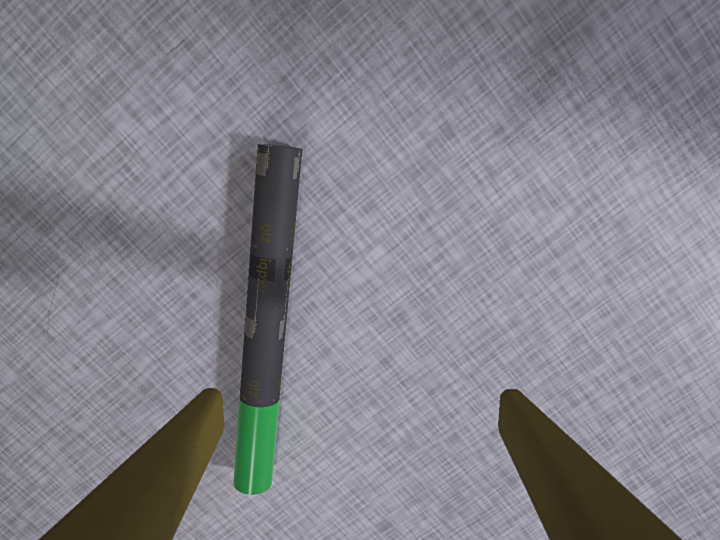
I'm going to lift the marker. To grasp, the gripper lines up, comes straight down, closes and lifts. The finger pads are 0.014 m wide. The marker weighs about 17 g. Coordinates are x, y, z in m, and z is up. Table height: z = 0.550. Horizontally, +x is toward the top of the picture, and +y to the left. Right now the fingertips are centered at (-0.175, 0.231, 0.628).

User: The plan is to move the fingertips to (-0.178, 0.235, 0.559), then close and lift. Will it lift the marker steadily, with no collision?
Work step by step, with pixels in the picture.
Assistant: Open fingertips: (258, 325) and (444, 326)
Their height above the table: 0.009 m
Way in: a finger hits the marker at (254, 342).
Answer: No.
